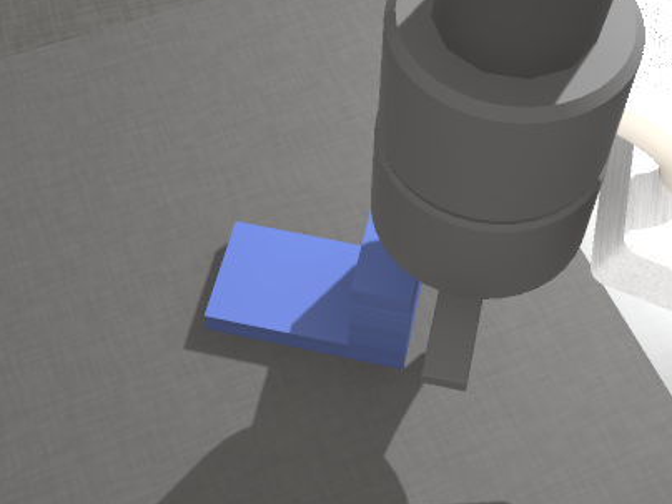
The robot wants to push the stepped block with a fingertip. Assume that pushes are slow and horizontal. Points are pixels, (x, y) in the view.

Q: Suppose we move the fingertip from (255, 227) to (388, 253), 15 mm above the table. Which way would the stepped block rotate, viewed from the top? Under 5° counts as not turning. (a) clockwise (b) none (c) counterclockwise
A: a
